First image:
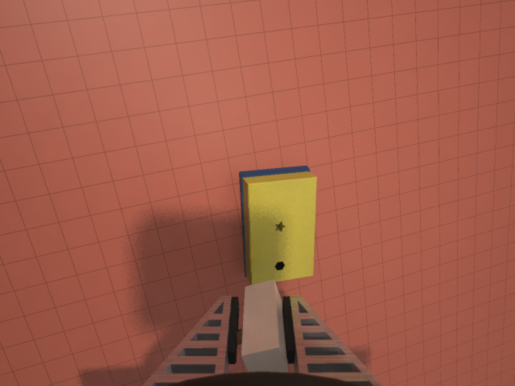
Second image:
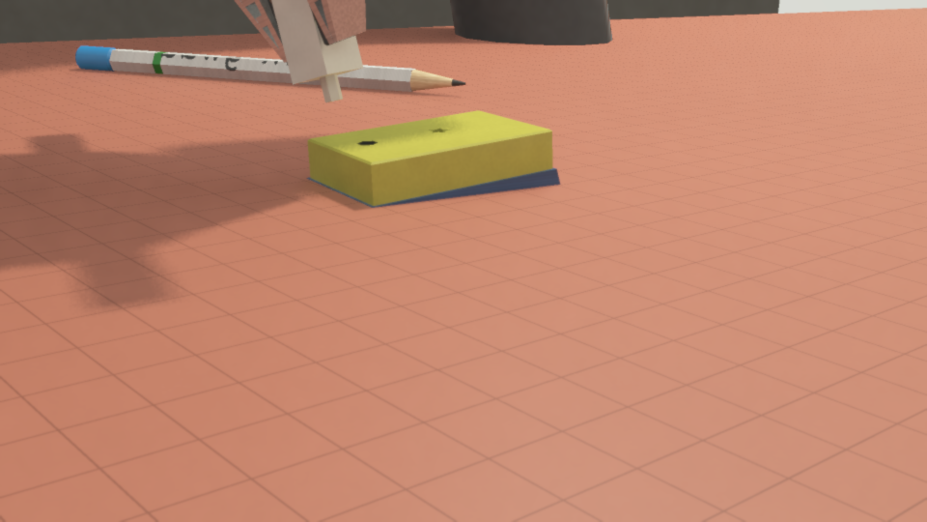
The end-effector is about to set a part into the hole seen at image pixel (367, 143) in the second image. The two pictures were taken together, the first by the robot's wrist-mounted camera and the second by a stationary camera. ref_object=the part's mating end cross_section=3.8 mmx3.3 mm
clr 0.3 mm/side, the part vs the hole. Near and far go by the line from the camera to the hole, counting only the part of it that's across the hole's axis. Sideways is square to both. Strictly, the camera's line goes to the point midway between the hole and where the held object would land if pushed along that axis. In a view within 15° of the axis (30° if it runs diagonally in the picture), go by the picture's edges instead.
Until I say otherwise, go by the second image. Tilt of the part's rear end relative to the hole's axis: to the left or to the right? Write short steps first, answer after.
Tip at [334, 101]
10 mm back along its center line: [322, 53]
If it were straight, that would be at [330, 52]
The difference has a component of 8.6 px to the left
At about 4.91 px/mm, that's 8.6 / 4.91 = 1.8 mm
Its rear end leans asin(1.8 / 10) = 10° that way, so its tip points to the right
=> Left
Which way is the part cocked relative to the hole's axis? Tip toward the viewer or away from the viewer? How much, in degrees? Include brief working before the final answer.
Tip at [334, 101]
10 mm back along its center line: [322, 53]
If it were straight, that would be at [330, 52]
The difference has a component of 1.5 px away from the viewer
At about 0.72 px/mm, that's 1.5 / 0.72 = 2.1 mm
Its rear end leans asin(2.1 / 10) = 12° that way, so its tip points toward the viewer
=> Toward, 12°
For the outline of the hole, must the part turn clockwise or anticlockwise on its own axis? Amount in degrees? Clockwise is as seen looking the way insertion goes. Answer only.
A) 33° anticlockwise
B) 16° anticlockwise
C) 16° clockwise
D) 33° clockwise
C
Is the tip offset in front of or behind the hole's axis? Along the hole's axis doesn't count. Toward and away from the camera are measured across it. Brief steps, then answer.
The second image: tip at [334, 101], hole at [367, 143]
The first image: tip at [263, 284], hole at [279, 265]
Let g be the gap along the axis, d the offset away from the second image's camera, and s the offset to the right in the second image
s ≈ -6.2 mm
In the second image it looks 9.0 mm out along the axis: 0.97 g + 0.22 d = 9.0
In the first image it looks 2.6 mm out along the axis: 0.58 g - 0.67 d - 0.46 s = 2.6
Solving: g = 7.7 mm, d = 7.0 mm
=> Behind
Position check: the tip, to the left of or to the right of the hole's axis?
Left
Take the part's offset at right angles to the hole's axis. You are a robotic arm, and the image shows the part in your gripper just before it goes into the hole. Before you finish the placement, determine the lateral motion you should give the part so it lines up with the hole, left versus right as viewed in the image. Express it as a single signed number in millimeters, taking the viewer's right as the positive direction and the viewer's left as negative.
+6.2 mm
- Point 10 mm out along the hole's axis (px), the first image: [288, 279]
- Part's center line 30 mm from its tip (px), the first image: [264, 347]
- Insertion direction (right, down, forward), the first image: [-0.26, -0.31, 0.91]
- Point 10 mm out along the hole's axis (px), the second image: [364, 94]
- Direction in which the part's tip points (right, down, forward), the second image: [0.23, 0.96, 0.14]
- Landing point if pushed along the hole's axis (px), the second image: [336, 137]
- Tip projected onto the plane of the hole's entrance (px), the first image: [258, 274]
